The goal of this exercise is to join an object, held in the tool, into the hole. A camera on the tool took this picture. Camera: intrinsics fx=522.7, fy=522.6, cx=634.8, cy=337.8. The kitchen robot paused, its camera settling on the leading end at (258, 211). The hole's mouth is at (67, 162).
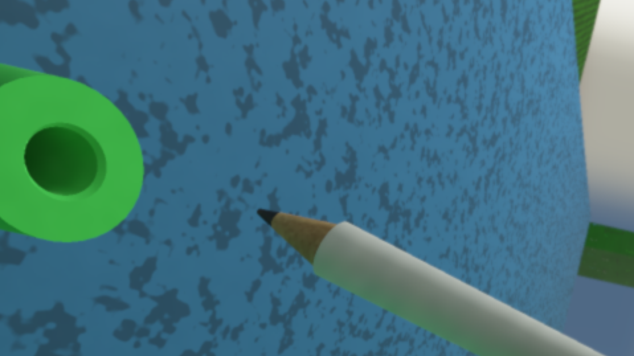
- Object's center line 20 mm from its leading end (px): (378, 272)
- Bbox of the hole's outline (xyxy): [29, 127, 102, 196]
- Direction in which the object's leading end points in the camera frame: [-0.87, -0.46, -0.16]
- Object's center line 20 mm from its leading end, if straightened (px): (382, 238)
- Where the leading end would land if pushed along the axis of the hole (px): (69, 168)
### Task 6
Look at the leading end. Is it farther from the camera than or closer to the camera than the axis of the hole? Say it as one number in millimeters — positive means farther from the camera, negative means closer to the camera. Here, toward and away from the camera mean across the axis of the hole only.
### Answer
0.4
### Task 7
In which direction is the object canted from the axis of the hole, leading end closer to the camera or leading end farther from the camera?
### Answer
Closer
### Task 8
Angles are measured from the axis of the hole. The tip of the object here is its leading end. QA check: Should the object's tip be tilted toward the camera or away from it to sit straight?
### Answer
The tip should be tilted 7° away from the camera.
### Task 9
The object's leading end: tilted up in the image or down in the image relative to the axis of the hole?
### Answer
Up
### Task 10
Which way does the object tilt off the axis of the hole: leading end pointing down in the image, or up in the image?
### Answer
Up
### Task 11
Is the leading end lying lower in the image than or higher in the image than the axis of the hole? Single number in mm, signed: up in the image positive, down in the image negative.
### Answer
-0.8
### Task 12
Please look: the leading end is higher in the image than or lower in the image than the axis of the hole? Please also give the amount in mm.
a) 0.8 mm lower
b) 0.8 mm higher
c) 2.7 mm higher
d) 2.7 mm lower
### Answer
a
